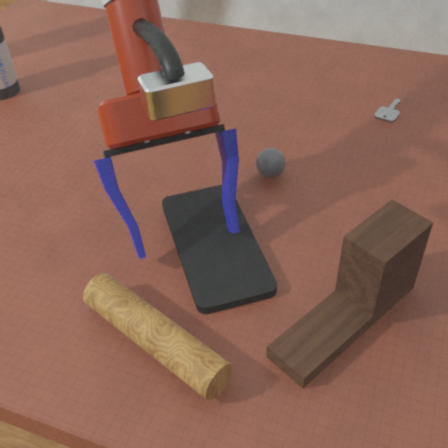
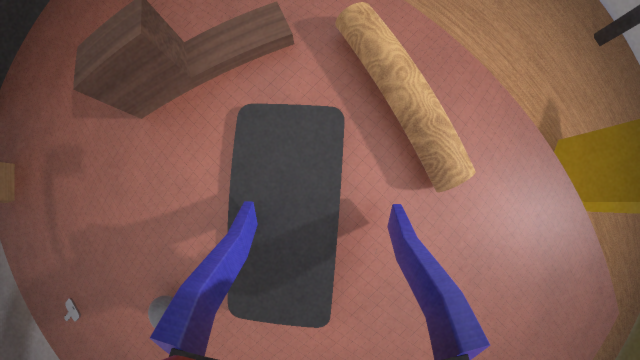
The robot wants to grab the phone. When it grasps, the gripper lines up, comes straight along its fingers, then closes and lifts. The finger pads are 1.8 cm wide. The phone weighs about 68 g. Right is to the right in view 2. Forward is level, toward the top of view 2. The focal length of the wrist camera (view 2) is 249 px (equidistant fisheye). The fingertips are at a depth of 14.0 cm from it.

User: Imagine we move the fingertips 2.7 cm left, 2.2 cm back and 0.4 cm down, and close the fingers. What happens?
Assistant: It's held firmly, and lifts cleanly.

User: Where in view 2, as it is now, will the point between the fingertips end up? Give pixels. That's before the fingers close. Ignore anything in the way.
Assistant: [277, 251]

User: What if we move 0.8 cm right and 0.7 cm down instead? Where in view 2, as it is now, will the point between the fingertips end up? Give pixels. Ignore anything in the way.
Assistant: [336, 214]

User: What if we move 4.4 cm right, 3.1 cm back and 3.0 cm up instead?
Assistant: [413, 283]

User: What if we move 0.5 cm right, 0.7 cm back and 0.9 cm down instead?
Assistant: [330, 225]

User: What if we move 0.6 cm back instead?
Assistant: [322, 226]
